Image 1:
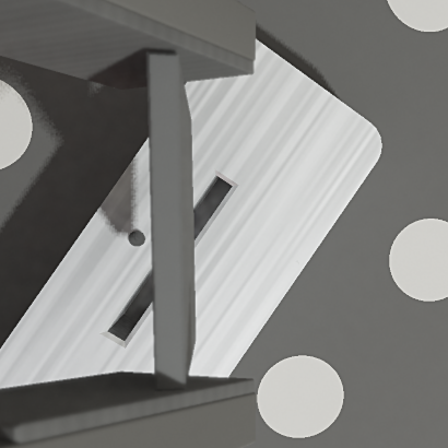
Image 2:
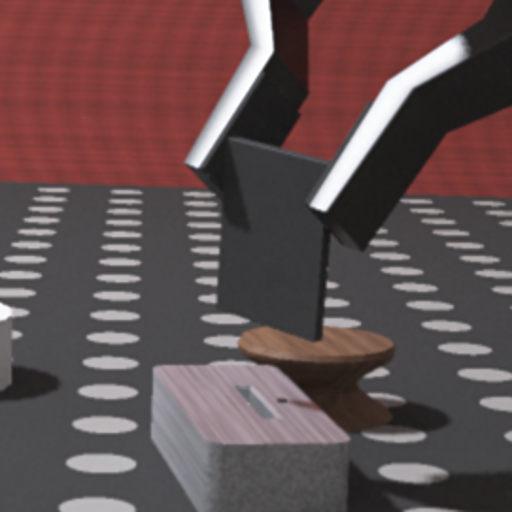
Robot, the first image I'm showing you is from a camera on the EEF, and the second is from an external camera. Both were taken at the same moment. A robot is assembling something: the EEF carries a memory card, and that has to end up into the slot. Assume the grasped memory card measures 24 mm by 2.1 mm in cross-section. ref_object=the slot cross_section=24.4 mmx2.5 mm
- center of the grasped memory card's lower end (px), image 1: (183, 230)
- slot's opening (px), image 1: (169, 258)
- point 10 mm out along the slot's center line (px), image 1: (159, 268)
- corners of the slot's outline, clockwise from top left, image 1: (215, 174), (232, 186), (123, 342), (106, 332)
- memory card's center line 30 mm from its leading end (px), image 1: (167, 224)
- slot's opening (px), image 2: (257, 401)
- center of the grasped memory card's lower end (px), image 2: (267, 324)
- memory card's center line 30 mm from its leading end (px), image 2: (279, 160)
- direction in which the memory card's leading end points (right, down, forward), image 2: [-0.05, 0.96, 0.29]
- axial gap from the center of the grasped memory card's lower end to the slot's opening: 15.6 mm
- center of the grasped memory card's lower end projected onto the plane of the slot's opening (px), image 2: (263, 409)
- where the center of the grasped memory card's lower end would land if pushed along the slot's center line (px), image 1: (196, 221)
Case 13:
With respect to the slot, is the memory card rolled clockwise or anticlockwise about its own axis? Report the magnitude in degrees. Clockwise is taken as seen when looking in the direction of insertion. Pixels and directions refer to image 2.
anticlockwise, 34.4°
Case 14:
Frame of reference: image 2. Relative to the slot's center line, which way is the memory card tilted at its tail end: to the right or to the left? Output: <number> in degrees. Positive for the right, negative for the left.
1.5
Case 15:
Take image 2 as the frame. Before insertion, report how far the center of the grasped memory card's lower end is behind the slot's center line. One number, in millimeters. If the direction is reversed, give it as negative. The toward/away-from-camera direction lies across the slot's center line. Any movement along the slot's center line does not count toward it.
-5.8
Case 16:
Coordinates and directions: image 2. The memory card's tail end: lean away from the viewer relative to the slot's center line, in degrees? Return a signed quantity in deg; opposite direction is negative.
-6.3
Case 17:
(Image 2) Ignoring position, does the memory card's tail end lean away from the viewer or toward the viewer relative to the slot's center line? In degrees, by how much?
toward, 6.3°
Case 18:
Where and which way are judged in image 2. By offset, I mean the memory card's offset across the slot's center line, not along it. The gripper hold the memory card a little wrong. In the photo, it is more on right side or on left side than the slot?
Right side
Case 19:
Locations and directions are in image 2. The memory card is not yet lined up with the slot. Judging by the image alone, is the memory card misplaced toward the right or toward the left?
Toward the right
